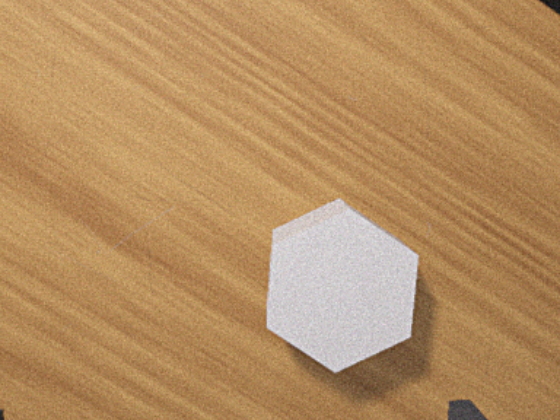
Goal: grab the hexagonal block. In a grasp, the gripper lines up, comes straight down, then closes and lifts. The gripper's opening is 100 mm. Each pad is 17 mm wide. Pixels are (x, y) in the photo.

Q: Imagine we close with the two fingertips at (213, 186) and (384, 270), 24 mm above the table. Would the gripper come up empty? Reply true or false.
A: true
